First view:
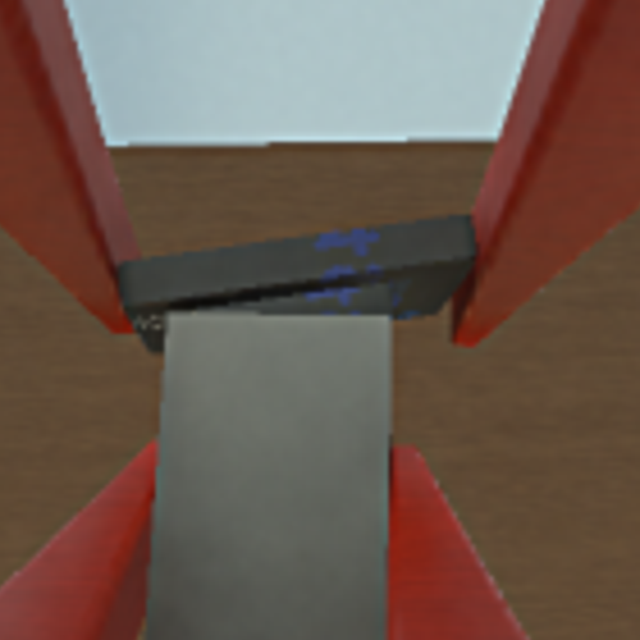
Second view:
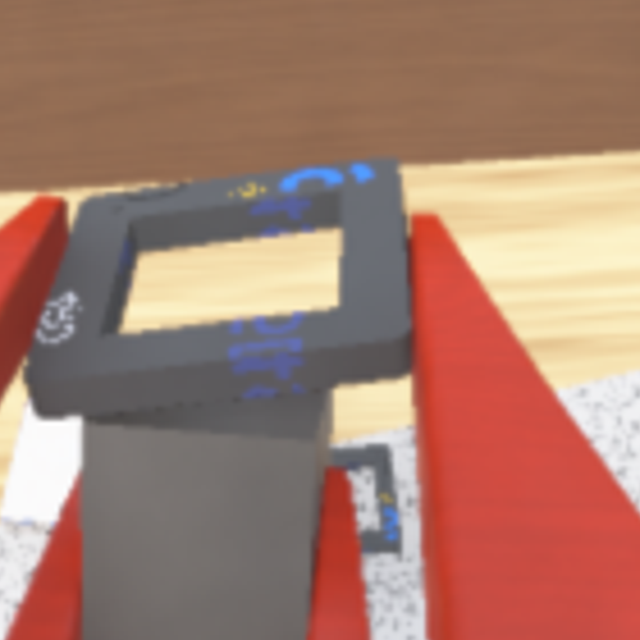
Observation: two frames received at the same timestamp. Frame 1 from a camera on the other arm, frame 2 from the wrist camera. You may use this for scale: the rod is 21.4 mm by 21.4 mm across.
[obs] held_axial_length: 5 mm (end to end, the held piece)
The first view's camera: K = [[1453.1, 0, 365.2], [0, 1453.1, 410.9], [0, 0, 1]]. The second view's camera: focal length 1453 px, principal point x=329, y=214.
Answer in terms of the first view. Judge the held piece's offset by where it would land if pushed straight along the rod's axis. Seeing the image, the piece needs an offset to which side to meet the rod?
The left
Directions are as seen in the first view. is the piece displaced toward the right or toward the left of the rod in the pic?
toward the right
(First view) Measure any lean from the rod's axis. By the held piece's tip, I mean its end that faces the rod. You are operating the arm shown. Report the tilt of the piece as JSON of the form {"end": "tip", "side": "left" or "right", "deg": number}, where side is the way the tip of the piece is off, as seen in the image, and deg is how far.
{"end": "tip", "side": "right", "deg": 10.9}
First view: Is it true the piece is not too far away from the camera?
No
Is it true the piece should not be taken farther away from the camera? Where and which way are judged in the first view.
Yes
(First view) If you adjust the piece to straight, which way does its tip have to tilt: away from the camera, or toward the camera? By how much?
Toward the camera, 12.5 degrees
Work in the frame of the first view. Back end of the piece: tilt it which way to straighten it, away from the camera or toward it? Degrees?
Away from the camera, 12.5°
